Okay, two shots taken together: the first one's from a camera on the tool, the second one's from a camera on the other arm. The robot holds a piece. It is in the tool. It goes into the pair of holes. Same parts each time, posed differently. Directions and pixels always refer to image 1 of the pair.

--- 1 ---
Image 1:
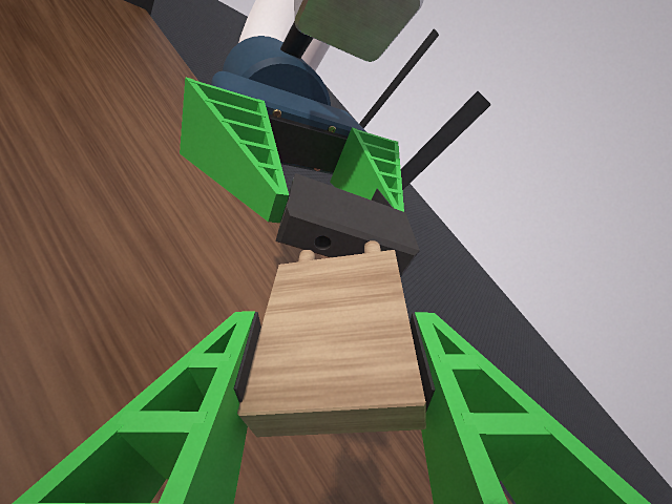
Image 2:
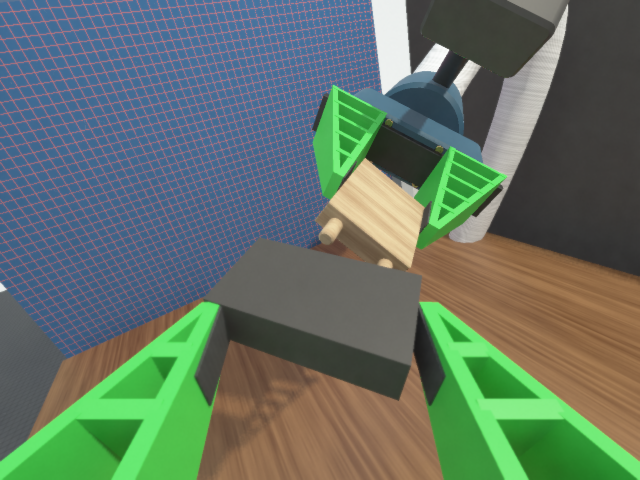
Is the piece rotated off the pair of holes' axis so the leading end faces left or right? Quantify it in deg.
Right, 2°

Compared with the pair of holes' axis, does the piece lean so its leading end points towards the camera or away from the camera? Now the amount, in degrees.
0°

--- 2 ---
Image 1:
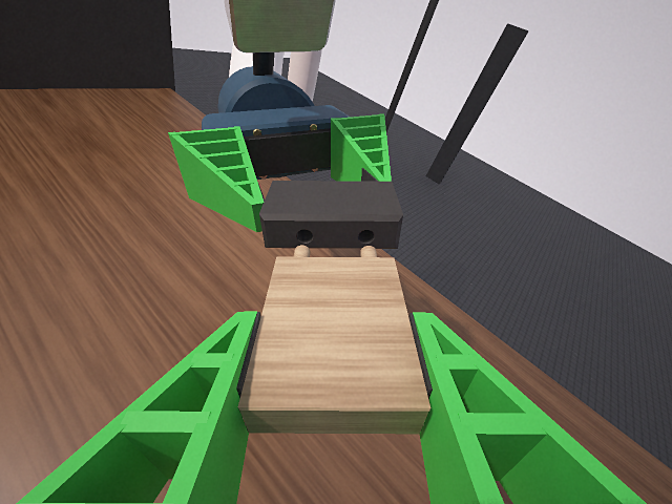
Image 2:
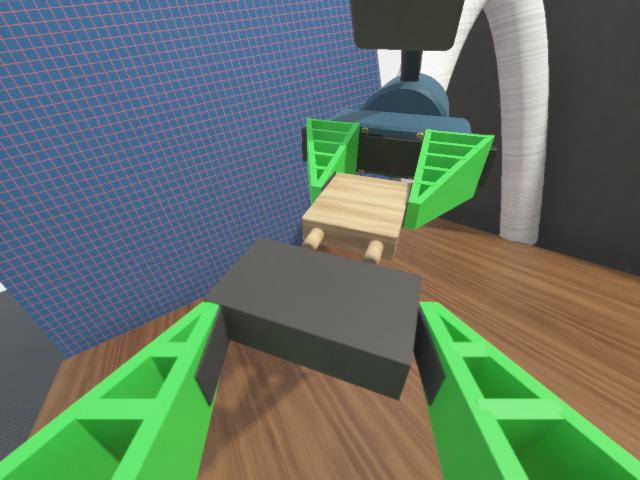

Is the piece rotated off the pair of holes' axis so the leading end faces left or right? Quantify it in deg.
0°

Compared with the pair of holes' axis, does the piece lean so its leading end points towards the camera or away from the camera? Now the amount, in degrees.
0°

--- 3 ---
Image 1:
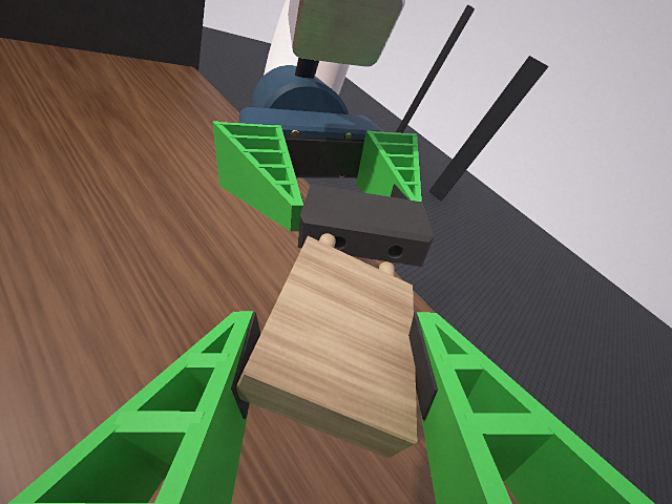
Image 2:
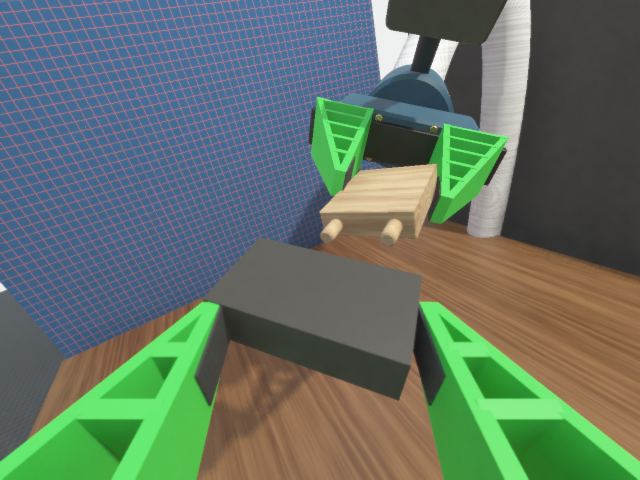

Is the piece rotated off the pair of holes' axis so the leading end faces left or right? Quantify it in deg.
Right, 6°

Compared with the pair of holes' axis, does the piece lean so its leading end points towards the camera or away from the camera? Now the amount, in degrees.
Away, 1°

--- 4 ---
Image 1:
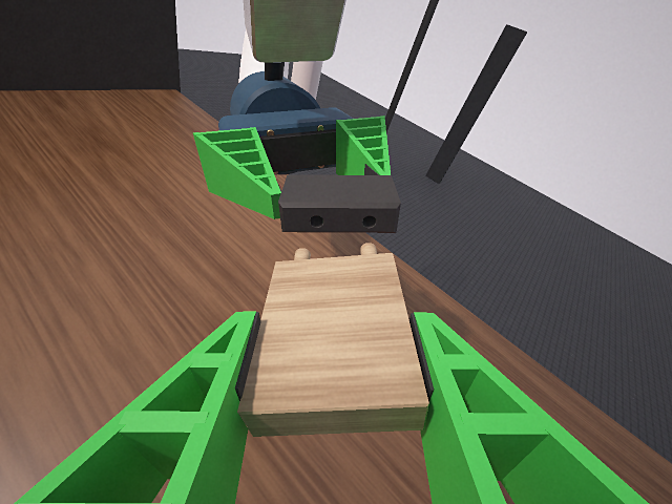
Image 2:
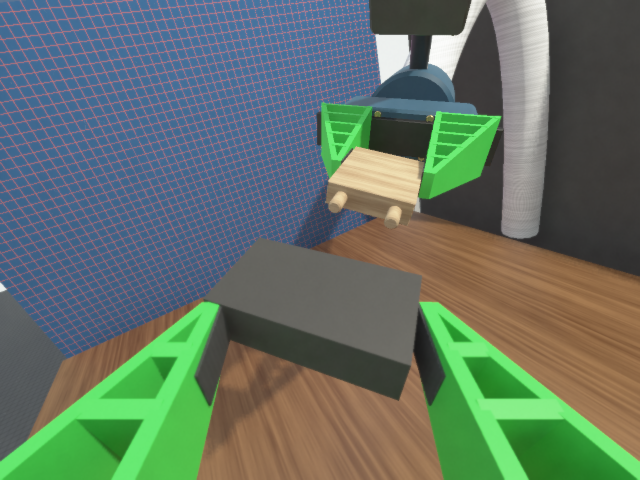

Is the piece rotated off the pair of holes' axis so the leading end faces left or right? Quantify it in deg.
0°

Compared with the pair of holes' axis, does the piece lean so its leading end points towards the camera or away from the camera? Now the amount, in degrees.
0°

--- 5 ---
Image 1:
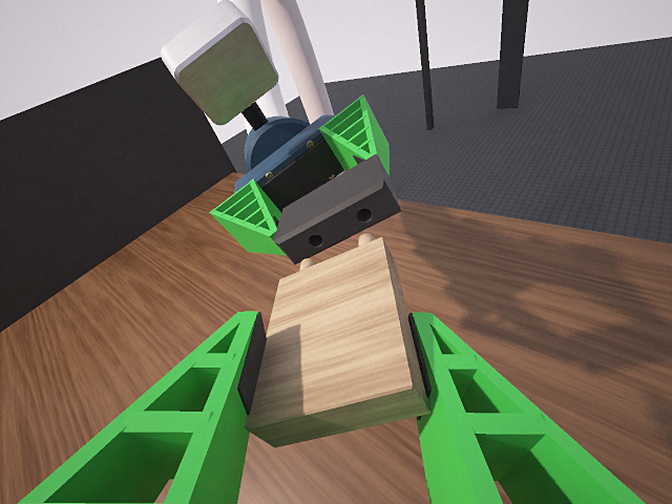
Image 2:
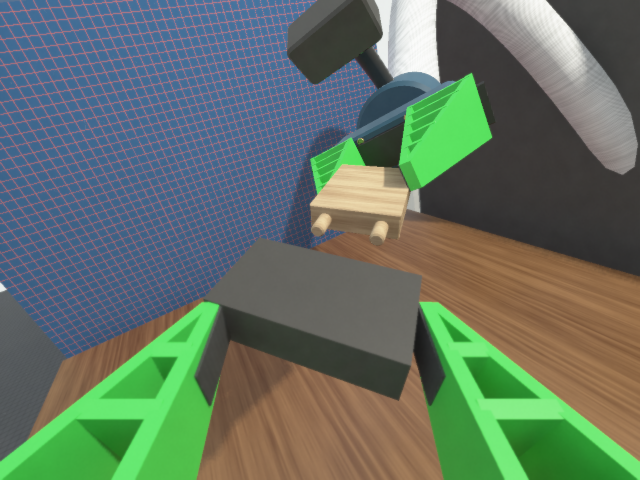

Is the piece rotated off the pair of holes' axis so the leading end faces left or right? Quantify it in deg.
0°

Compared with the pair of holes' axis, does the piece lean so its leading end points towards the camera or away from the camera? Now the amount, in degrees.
0°

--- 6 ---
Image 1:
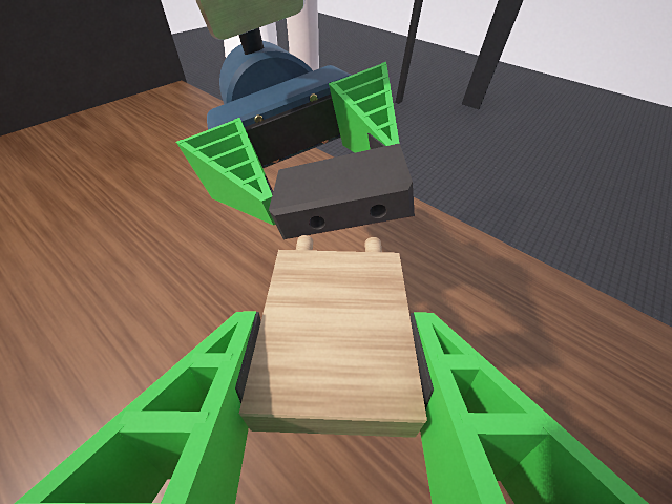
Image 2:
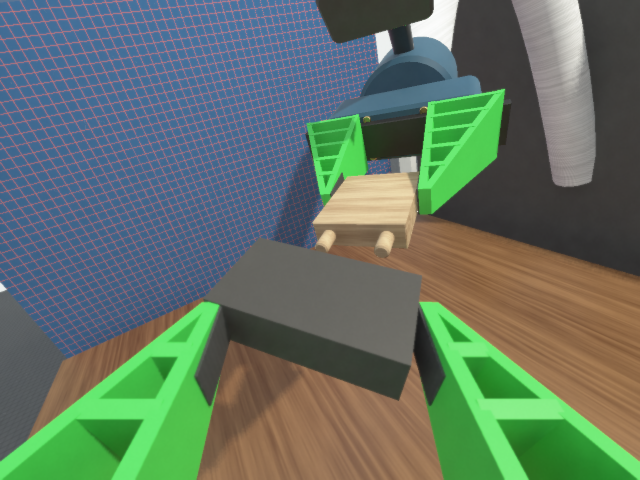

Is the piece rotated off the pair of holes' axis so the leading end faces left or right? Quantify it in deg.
Right, 2°

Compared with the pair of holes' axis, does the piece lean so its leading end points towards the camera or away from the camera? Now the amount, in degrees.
Away, 1°
